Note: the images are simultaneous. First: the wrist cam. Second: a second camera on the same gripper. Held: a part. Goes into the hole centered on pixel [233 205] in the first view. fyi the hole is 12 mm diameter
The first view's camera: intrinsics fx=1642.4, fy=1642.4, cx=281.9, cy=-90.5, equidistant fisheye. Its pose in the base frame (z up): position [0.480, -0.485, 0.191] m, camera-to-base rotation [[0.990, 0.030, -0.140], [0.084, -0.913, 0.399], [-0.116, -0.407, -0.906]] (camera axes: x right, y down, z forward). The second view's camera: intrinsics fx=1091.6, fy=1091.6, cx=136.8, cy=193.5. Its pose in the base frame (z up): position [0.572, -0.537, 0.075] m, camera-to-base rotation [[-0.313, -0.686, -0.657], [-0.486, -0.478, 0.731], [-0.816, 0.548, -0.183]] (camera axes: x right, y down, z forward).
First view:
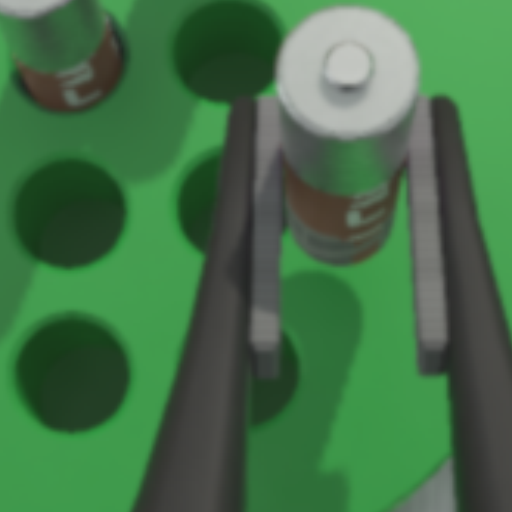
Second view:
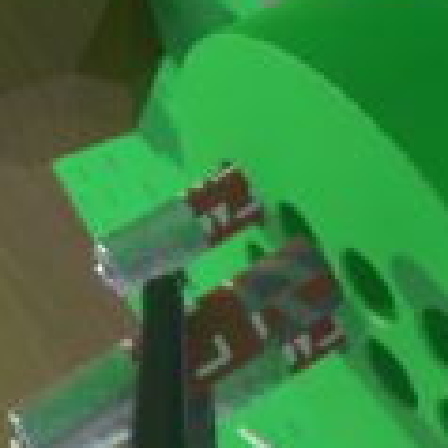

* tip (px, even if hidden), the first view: (340,215)
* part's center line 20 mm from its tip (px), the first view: (343,160)
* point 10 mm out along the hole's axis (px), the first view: (228,180)
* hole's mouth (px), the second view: (367,288)
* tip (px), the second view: (320,270)
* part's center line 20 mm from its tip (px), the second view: (192,348)
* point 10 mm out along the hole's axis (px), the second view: (310,324)
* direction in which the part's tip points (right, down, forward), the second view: [0.85, -0.47, 0.24]
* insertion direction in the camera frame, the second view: [0.85, -0.47, 0.24]
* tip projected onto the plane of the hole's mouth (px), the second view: (369,240)
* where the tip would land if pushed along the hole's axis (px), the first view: (339,234)

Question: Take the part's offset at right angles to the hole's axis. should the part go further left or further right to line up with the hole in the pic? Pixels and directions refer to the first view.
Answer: further left

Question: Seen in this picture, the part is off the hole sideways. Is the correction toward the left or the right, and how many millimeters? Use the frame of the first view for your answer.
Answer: Toward the left, 10.9 mm

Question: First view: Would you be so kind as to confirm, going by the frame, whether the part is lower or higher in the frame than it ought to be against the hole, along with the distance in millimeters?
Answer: Lower, 3.1 mm

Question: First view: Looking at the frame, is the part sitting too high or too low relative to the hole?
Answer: Too low

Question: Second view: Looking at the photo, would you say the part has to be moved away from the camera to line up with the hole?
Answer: Yes

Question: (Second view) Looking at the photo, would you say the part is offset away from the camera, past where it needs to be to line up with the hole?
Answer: No
